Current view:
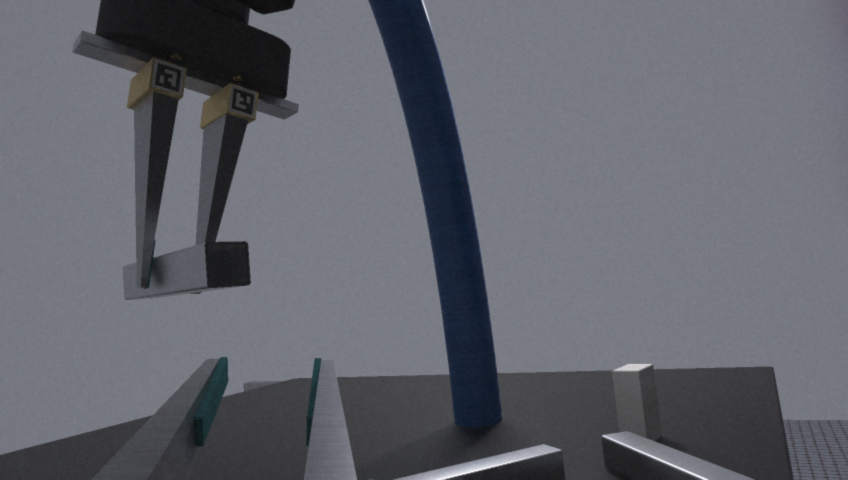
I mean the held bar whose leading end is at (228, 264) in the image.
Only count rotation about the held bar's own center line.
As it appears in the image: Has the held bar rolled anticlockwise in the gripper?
yes

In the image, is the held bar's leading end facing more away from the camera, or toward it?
toward
